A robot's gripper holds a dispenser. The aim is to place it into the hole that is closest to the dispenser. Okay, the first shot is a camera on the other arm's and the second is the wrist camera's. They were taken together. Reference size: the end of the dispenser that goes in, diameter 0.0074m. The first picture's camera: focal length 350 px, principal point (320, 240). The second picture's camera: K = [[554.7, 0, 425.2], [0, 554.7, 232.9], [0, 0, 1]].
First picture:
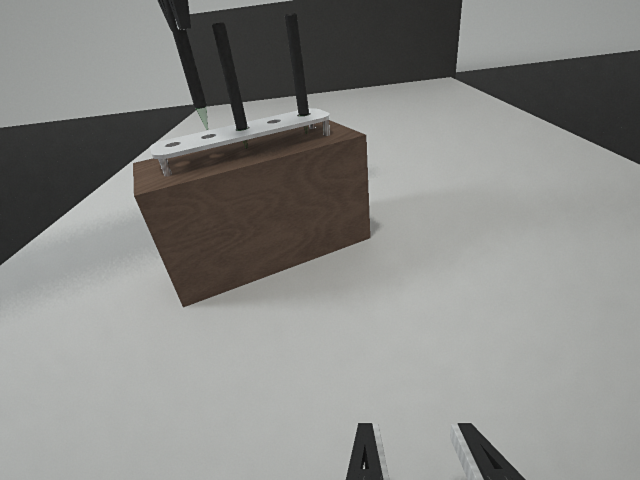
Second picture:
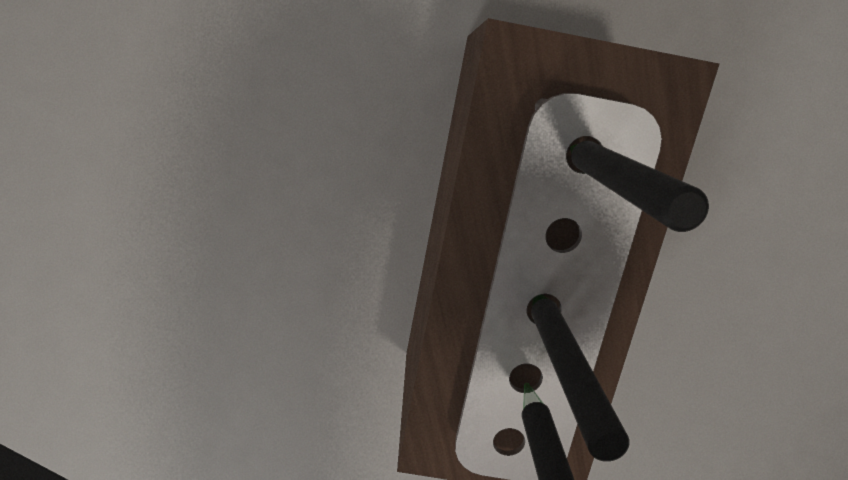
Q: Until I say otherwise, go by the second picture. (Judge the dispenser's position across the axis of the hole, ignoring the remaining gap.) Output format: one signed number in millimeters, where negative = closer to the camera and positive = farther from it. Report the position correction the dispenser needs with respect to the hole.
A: 0.7
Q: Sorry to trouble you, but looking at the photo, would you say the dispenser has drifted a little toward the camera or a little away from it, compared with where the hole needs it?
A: toward
